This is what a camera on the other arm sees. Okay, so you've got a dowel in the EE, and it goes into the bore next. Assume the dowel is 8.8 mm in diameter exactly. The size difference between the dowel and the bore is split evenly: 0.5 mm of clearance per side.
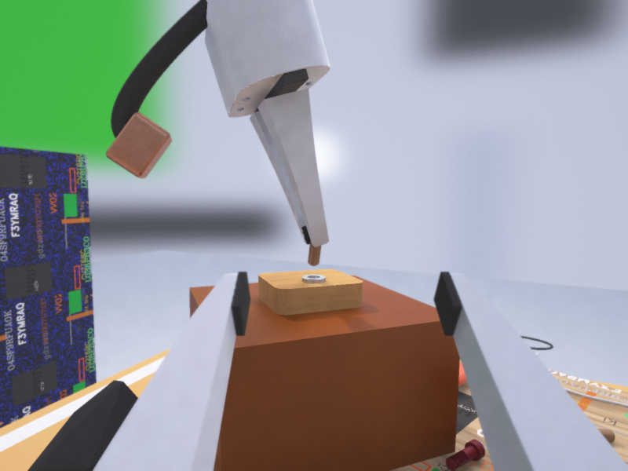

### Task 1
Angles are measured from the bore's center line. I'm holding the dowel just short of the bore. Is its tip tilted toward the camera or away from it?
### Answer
Away from the camera.

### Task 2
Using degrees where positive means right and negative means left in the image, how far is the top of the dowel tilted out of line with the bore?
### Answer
6°

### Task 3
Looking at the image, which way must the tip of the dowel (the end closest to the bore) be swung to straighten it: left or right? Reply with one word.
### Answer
right

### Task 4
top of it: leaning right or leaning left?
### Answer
right
